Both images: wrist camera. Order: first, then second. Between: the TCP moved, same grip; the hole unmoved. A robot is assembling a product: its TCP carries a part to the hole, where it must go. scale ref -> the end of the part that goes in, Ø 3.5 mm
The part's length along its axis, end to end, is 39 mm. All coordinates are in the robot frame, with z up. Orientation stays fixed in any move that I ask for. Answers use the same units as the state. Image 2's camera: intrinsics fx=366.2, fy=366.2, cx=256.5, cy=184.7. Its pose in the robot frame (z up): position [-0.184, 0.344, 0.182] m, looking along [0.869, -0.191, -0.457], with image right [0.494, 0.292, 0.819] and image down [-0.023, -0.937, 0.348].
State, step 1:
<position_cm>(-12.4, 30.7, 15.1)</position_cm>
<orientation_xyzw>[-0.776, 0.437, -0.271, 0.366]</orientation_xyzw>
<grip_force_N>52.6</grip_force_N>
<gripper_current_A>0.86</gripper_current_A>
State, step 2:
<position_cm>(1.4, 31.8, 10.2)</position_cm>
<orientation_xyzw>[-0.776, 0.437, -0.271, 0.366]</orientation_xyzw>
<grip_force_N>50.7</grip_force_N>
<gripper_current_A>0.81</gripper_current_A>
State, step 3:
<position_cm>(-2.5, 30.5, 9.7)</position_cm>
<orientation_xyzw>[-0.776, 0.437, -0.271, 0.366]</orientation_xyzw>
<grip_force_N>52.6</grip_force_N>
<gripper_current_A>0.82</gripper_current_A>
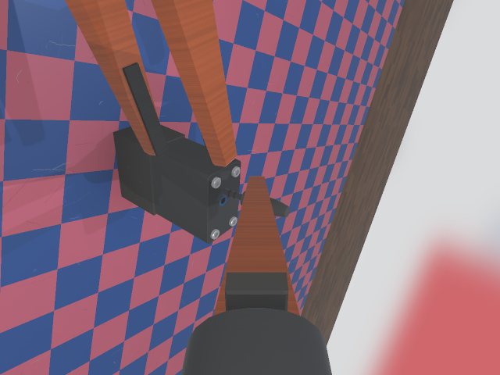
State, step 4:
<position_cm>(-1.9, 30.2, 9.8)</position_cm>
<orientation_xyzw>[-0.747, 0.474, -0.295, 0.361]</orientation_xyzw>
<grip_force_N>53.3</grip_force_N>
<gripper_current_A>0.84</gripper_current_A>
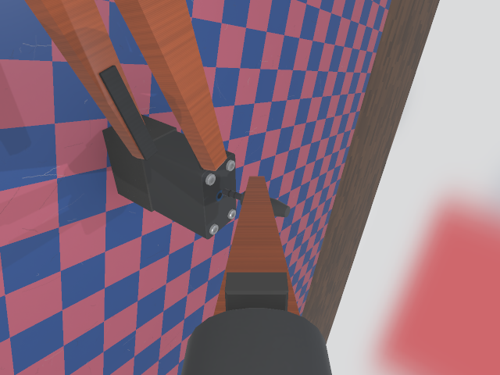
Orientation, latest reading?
[-0.747, 0.474, -0.295, 0.361]

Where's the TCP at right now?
(-1.9, 30.2, 9.8)
